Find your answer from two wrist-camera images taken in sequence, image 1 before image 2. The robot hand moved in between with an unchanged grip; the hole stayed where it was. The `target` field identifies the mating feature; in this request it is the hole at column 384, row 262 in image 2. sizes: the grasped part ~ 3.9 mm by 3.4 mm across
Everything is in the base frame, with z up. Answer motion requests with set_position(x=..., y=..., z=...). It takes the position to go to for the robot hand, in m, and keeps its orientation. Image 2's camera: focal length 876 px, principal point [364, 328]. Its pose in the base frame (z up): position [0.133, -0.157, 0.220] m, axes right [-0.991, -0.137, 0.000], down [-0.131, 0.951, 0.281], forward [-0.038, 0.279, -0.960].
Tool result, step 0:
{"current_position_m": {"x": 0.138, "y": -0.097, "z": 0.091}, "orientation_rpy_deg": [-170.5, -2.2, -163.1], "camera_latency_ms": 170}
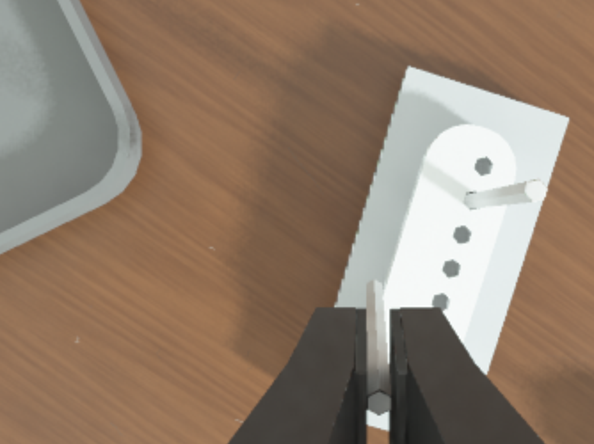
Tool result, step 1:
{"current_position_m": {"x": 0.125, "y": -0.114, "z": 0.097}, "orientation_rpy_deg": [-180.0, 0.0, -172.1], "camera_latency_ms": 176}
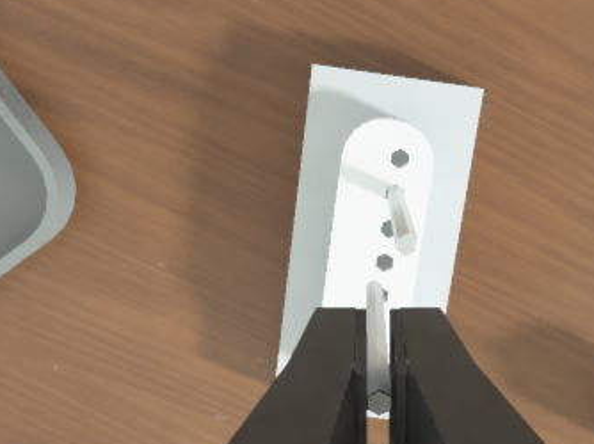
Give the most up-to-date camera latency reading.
176 ms
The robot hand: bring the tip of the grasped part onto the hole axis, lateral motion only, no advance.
set_position(x=0.122, y=-0.115, z=0.097)
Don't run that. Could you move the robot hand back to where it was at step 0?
set_position(x=0.138, y=-0.097, z=0.091)
